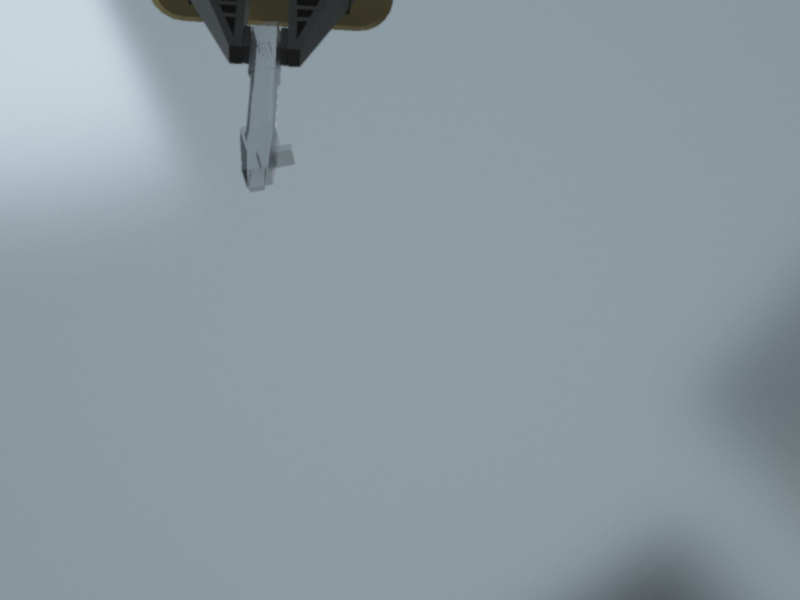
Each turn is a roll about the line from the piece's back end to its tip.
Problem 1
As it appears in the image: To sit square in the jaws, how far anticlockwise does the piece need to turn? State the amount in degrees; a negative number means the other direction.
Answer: -14
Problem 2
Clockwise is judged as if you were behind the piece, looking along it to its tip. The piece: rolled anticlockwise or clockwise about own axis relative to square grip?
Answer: Clockwise
